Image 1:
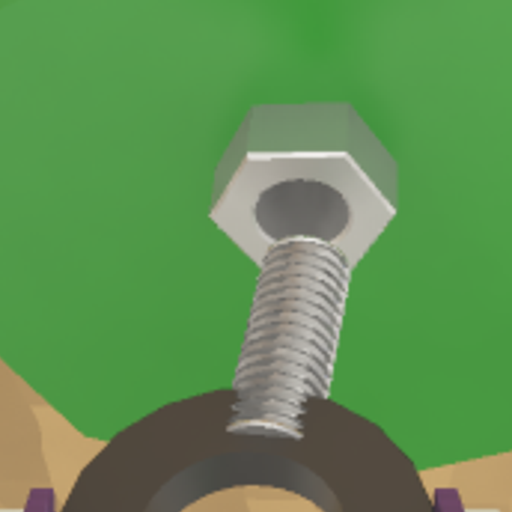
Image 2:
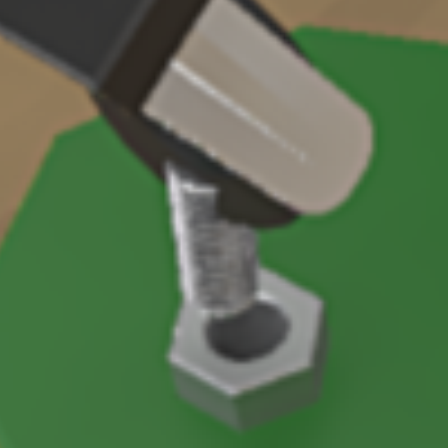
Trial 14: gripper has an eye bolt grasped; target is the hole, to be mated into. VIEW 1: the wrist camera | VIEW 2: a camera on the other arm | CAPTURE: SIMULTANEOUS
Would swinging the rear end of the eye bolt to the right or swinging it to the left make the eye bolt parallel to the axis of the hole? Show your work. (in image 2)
Tip at (221, 286)
20 mm back along its center line: (211, 186)
If it were straight, that would be at (197, 178)
The difference has a component of 11.8 px to the right
At about 8.47 px/mm, that's 11.8 / 8.47 = 1.4 mm
Its rear end leans asin(1.4 / 20) = 4° that way, so its tip points to the left
So: left
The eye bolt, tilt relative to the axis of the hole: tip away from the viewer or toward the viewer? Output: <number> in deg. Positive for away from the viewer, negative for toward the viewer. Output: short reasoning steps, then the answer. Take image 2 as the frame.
If it were straight, the eye bolt would be seen about 42° from end-on
It's seen about 37° from end-on
Its rear end leans 42 - 37 = 5° toward the viewer, so its tip points away from the viewer
So: +5
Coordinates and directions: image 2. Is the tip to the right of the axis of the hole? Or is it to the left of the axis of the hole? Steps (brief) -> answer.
Tip at (221, 286), hole at (246, 327)
Gap along the axis ≈ 8.9 mm
Pushed straight in, it lands at (231, 331)
Its miss has a component of 15.0 px to the left
Scale that way ≈ 7.75 px/mm
Offset = 15.0 / 7.75 = 1.9 mm
So: left
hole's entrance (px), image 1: (301, 217)
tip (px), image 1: (307, 264)
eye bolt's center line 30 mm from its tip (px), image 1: (257, 495)
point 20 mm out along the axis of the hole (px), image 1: (291, 353)
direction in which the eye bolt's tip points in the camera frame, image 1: [0.19, -0.81, 0.55]
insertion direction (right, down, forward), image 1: [0.08, -0.82, 0.57]
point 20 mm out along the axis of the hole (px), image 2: (223, 223)
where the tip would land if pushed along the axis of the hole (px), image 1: (311, 207)
